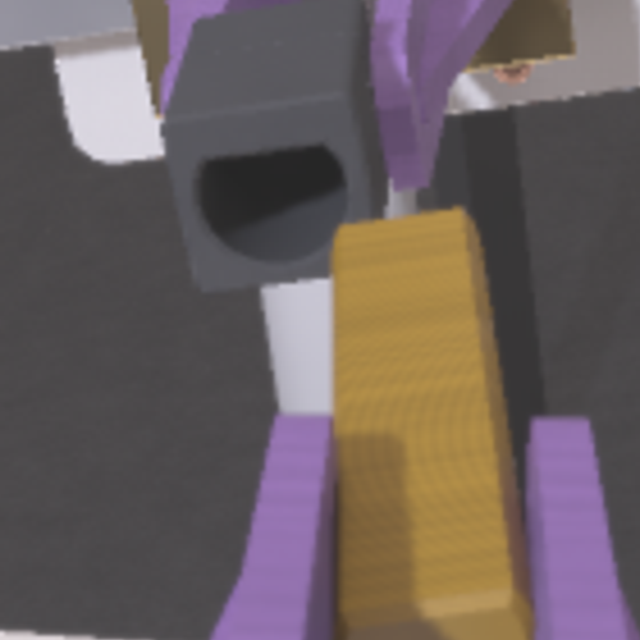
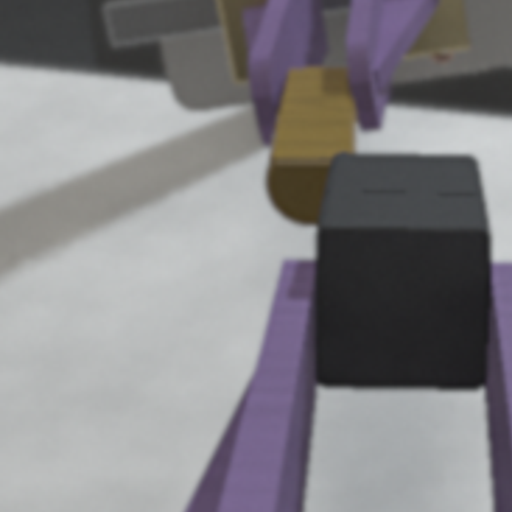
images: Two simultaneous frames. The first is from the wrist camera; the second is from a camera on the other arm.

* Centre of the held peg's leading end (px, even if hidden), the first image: (406, 251)
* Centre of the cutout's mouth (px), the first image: (273, 197)
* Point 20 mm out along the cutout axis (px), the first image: (252, 313)
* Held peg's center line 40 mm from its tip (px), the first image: (428, 555)
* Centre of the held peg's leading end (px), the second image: (311, 184)
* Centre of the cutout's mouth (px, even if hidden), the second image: (404, 222)
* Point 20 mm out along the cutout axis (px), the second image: (405, 168)
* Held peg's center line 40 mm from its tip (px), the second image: (318, 101)
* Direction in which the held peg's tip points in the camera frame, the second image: [0.05, 0.31, -0.95]
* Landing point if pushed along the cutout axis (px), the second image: (301, 221)
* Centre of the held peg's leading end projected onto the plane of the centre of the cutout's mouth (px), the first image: (409, 179)
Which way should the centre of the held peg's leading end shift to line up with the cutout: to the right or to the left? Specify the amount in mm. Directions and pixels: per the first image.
Left, 10.0 mm
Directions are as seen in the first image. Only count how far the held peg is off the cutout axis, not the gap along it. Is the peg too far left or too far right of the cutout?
right
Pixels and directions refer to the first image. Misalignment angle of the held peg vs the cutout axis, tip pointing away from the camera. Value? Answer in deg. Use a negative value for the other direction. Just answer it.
1
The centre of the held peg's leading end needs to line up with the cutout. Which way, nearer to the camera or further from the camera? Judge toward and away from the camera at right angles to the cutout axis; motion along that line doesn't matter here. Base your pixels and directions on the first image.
Further
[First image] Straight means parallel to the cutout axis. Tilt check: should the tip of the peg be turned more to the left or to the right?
right
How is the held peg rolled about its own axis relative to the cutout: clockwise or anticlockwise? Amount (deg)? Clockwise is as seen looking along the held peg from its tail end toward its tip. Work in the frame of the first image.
Clockwise, 1°
